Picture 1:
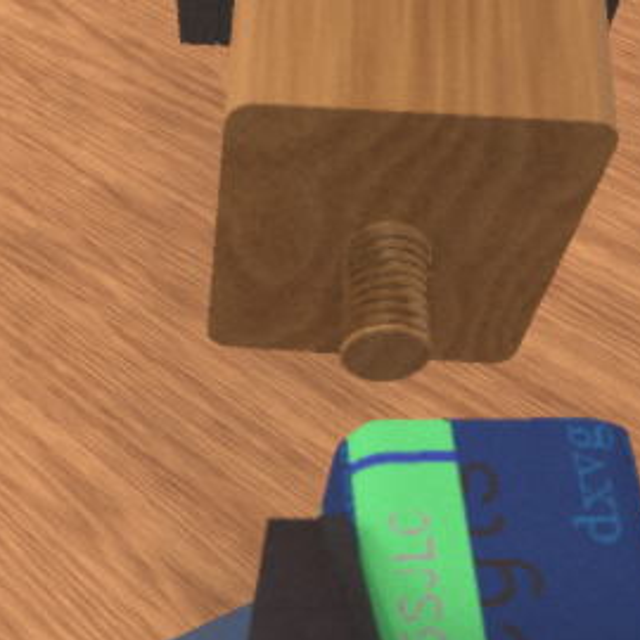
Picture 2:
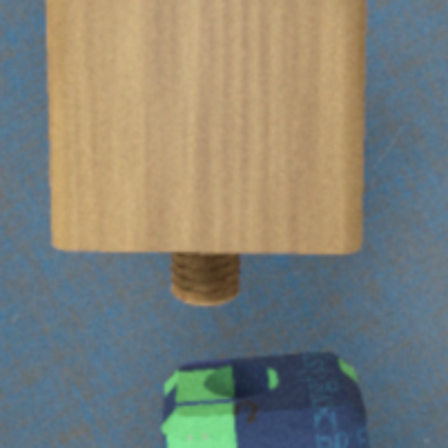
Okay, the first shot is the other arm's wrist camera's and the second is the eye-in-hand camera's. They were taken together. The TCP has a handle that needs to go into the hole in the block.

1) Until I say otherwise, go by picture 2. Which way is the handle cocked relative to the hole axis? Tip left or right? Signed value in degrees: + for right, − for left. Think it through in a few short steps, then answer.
Tip at [205, 291]
30 mm back along its center line: [205, 32]
If it were straight, that would be at [178, 29]
The difference has a component of 26.4 px right
At about 9.19 px/mm, that's 26.4 / 9.19 = 2.9 mm
Its tail end leans asin(2.9 / 30) = 6° that way, so its tip points left
Final answer: -6
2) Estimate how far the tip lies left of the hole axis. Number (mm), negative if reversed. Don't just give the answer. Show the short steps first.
Tip at [205, 291], hole at [241, 380]
Gap along the axis ≈ 11.6 mm
Pushed straight in, it lands at [215, 389]
Its miss has a component of 26.0 px left
Scale that way ≈ 8.71 px/mm
Offset = 26.0 / 8.71 = 3.0 mm
Final answer: 3.0
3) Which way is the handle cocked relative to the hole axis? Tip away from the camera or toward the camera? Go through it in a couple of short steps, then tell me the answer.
If it were straight, the handle would be seen about 69° from end-on
It's seen about 64° from end-on
Its tail end leans 69 - 64 = 5° toward the camera, so its tip points away from the camera
Final answer: Away
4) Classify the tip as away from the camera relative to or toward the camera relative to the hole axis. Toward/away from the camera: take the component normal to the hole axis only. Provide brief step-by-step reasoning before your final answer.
Picture 2: tip at [205, 291], hole at [241, 380]
Picture 1: tip at [385, 356], hole at [431, 480]
Let g be the gap along the axis, d the offset away from picture 2's camera, and s the offset to the right in picture 2
s ≈ -3.0 mm
In picture 2 it looks 9.9 mm out along the axis: 0.91 g + 0.42 d + 0.01 s = 9.9
In picture 1 it looks 11.1 mm out along the axis: 0.83 g - 0.52 d - 0.18 s = 11.1
Solving: g = 11.7 mm, d = -1.7 mm
Final answer: Toward
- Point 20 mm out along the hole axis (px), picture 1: [404, 296]
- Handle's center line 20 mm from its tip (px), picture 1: [387, 176]
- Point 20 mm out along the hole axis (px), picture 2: [224, 213]
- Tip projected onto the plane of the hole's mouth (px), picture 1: [400, 468]
